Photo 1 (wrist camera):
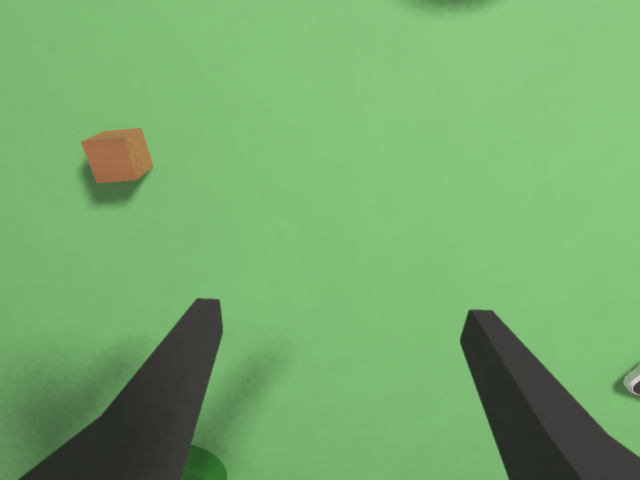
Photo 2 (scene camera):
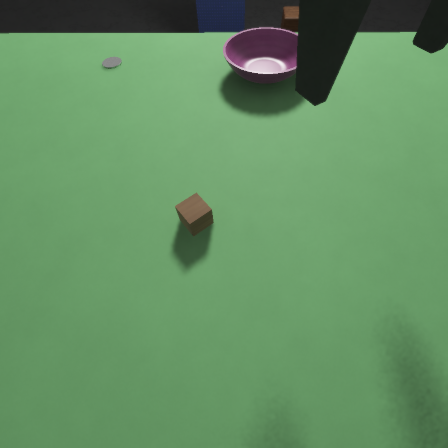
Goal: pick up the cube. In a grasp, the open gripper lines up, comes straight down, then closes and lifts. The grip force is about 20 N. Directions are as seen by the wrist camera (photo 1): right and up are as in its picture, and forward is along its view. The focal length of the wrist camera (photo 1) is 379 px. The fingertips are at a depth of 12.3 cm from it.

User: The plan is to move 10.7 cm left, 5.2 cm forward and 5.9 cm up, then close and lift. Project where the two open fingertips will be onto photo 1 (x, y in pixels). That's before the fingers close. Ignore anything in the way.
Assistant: (17, 163) and (190, 171)

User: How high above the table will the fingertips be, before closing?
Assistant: 2.4 cm

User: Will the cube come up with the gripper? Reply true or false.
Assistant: false
